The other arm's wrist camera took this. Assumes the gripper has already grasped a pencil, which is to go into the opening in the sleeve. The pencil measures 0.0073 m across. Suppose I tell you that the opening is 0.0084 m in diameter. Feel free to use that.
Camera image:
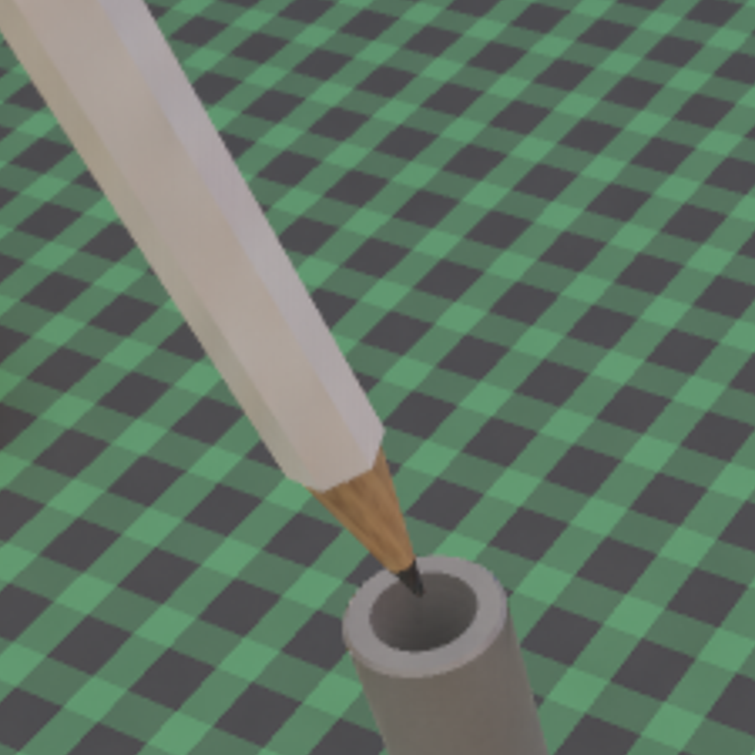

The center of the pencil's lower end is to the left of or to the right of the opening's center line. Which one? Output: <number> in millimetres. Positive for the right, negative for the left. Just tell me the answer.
0.1
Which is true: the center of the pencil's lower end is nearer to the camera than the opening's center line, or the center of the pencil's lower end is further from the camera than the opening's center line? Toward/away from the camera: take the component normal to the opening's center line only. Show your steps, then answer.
Leading end at [419, 593], opening at [423, 611]
Gap along the axis ≈ 4.5 mm
Pushed straight in, it lands at [433, 635]
Its miss has a component of 25.3 px nearer to the camera
Scale that way ≈ 9.36 px/mm
Offset = 25.3 / 9.36 = 2.7 mm
So: Nearer
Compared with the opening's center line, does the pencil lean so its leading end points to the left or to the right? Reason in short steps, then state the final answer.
Leading end at [419, 593]
30 mm back along its center line: [217, 257]
If it were straight, that would be at [305, 242]
The difference has a component of 88.7 px to the left
At about 16.92 px/mm, that's 88.7 / 16.92 = 5.2 mm
Its top leans asin(5.2 / 30) = 10° that way, so its leading end points to the right
So: Right
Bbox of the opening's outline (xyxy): [369, 572, 477, 651]
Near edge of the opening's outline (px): [435, 648]
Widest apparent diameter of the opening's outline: 110 px
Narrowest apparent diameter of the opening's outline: 77 px
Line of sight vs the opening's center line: 46°
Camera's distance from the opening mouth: 14.0 cm
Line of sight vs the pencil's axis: 50°
